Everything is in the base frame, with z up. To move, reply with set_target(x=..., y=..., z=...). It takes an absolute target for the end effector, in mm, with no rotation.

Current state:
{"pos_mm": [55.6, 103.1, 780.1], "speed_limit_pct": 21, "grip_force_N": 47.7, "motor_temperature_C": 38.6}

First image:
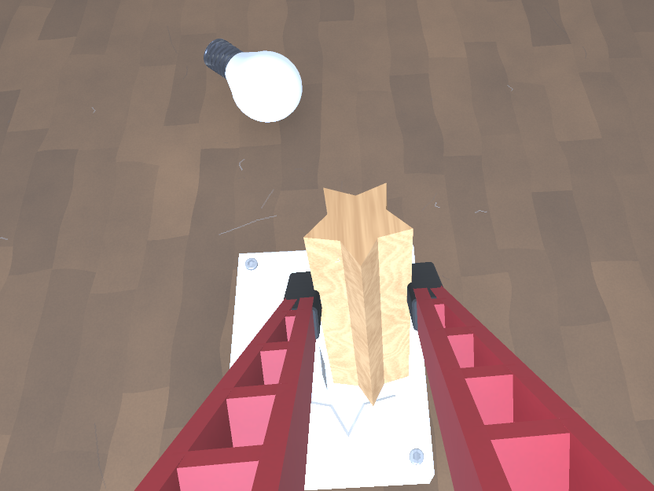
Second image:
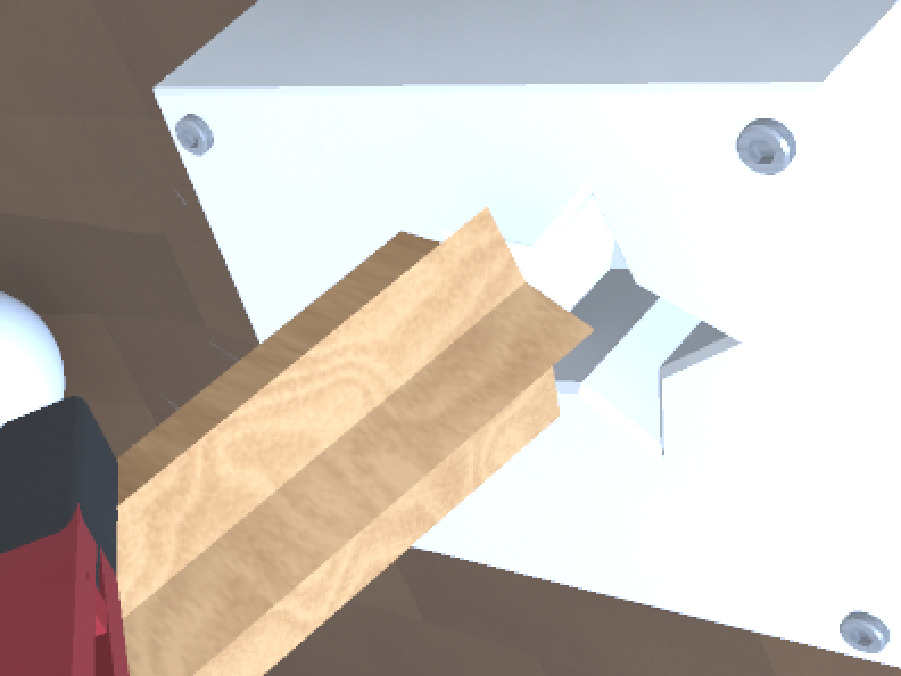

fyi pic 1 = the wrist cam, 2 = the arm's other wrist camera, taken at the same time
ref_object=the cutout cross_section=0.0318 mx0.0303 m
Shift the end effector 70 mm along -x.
set_target(x=-14.4, y=103.1, z=780.1)
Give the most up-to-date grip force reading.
47.7 N
